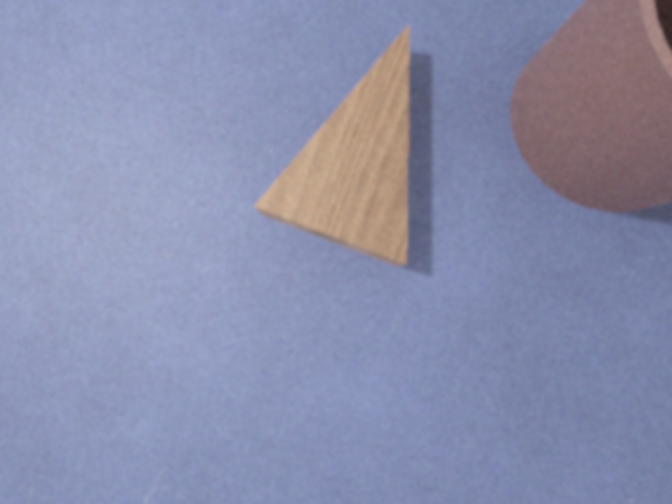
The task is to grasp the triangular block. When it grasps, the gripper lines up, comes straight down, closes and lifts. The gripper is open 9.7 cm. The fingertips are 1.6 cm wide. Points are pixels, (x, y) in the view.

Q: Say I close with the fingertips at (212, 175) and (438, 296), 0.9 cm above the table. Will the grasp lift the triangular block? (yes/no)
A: yes
